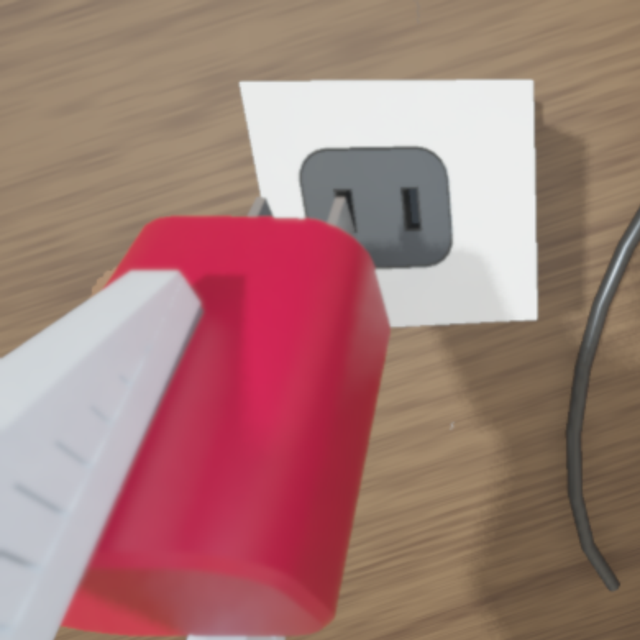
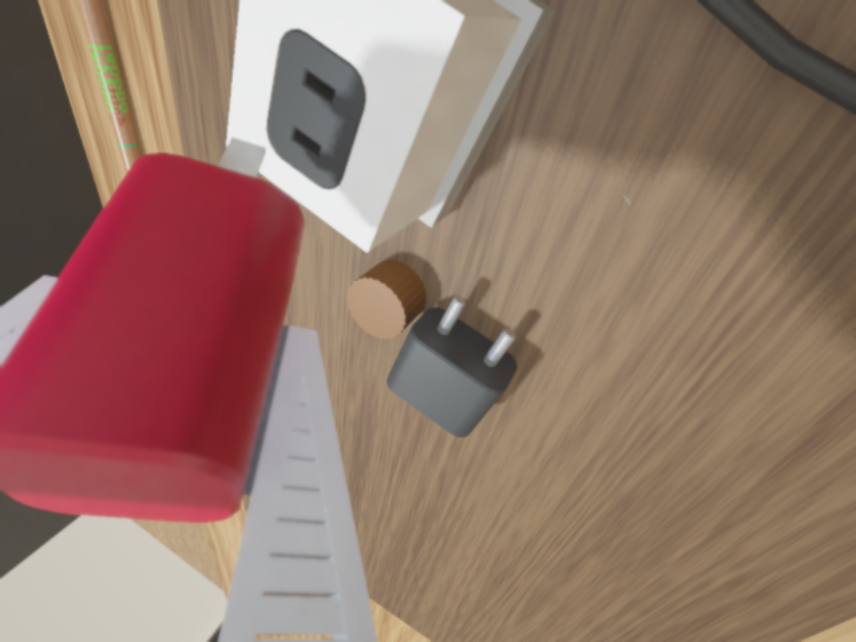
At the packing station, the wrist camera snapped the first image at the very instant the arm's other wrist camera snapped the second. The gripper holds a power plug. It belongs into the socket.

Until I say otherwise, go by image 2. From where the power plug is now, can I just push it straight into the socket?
Not yet. Swing the power plug's rear end 27° toward the top of the picture and 21° further from the camera, pivoting on its leading end. Shift the power plug 6.7 mm toward the top of the picture and 6.9 mm nearer to the camera. Then guide it straight in.
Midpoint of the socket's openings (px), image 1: (378, 210)
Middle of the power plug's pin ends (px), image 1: (307, 212)
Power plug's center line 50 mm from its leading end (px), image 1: (203, 484)
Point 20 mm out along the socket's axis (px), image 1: (363, 215)
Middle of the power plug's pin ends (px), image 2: (247, 170)
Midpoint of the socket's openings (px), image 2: (312, 116)
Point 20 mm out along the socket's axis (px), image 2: (240, 132)
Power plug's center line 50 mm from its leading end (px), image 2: (160, 393)
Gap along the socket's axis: 16.0 mm
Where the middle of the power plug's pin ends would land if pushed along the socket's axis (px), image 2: (300, 153)
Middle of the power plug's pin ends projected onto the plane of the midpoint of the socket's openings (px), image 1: (327, 208)
